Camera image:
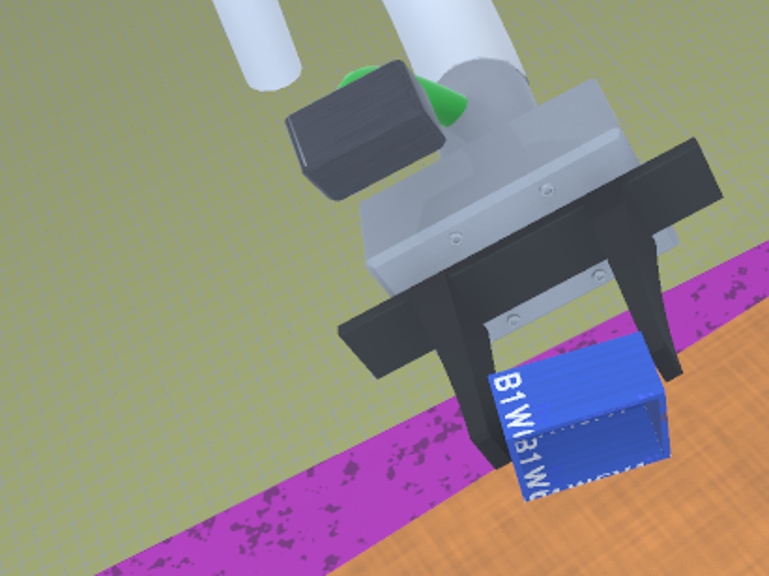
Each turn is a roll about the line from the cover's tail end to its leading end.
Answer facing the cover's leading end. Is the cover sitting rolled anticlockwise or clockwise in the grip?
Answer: clockwise

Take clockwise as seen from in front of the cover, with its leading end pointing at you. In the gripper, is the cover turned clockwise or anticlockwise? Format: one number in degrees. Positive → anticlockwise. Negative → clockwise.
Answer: -16

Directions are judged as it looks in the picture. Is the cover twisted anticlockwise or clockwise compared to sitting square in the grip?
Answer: clockwise

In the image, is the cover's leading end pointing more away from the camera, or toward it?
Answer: toward
